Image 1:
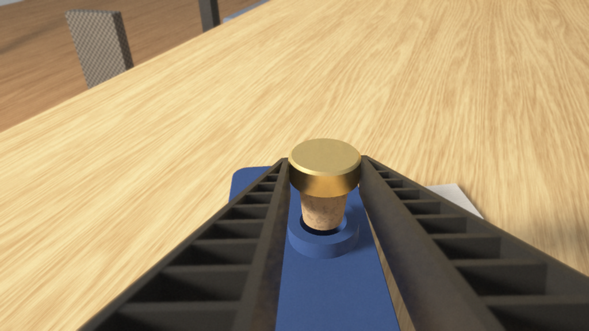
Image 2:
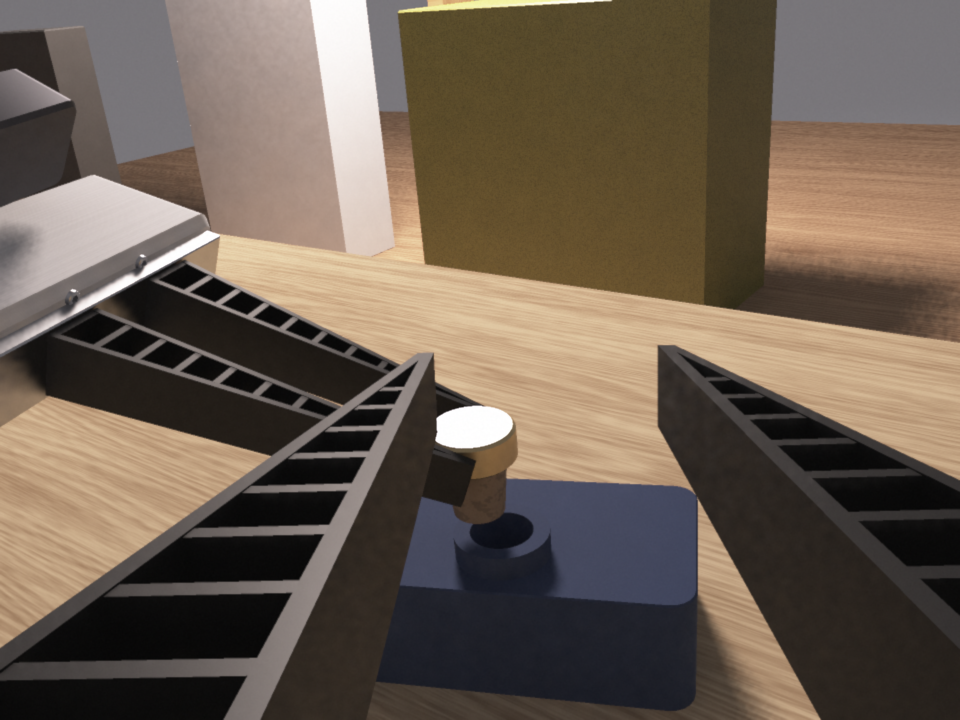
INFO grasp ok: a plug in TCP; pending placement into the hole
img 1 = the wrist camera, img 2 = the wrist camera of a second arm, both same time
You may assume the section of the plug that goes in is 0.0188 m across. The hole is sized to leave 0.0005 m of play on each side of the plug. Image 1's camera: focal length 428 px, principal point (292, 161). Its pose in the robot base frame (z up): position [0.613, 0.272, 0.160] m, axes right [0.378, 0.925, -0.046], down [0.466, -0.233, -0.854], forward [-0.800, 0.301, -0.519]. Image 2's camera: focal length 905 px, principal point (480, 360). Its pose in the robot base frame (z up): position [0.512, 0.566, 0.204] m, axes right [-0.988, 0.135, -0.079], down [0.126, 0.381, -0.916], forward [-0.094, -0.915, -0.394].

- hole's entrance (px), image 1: (323, 220)
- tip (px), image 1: (322, 217)
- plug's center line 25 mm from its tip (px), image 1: (324, 163)
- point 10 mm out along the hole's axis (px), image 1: (322, 200)
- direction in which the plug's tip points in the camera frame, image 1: [0.01, 0.85, 0.52]
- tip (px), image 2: (479, 508)
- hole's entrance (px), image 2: (501, 530)
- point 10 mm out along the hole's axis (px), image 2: (499, 502)
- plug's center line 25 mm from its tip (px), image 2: (472, 438)
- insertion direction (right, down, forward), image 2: [0.08, 0.92, 0.39]
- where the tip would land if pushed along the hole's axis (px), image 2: (481, 527)
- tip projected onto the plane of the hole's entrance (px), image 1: (323, 230)
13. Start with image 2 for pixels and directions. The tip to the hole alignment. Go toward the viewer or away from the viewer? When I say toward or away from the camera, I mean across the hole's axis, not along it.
toward
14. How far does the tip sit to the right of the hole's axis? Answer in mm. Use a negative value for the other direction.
-6.1
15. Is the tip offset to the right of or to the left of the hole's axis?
left
